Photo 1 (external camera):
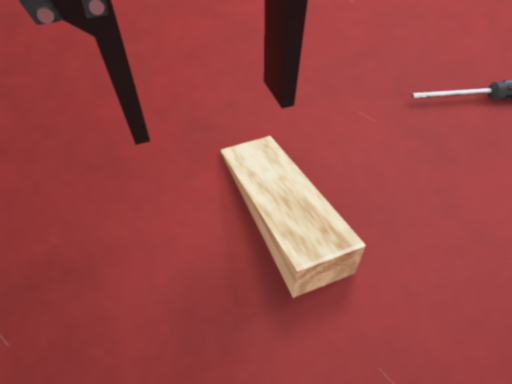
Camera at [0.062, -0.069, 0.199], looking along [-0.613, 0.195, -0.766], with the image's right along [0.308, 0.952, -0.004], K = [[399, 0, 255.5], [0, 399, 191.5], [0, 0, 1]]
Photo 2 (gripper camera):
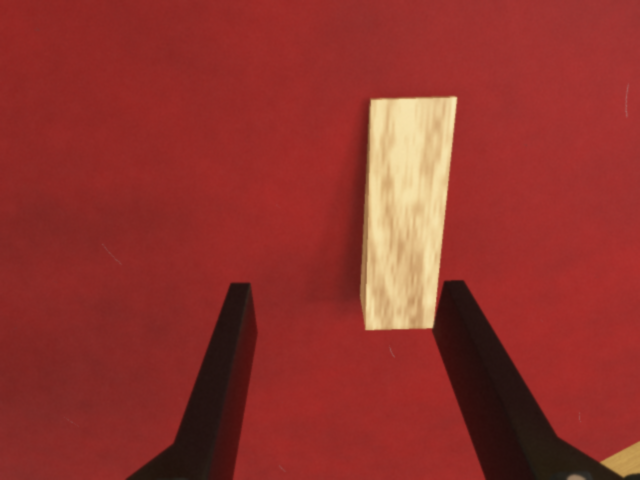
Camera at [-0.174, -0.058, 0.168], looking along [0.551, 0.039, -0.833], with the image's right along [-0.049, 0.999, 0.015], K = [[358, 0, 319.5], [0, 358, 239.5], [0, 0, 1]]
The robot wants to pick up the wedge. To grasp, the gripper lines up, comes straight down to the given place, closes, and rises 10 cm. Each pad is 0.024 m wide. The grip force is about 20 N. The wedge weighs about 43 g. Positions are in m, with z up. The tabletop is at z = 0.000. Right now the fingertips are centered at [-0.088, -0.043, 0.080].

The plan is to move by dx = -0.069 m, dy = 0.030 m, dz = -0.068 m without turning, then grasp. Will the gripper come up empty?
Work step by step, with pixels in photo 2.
Open fingertips: [345, 61] and [502, 60]
Their height above the table: 0.013 m
Way in: clear.
Between the pads: nothing. They close 0.048 m to the side of it.
Answer: Yes

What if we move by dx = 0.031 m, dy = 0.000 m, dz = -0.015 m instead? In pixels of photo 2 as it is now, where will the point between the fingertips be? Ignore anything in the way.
[336, 336]

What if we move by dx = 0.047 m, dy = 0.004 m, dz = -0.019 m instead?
[342, 354]

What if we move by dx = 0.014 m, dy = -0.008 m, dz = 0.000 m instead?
[319, 335]

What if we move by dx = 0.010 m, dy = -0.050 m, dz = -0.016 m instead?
[211, 295]
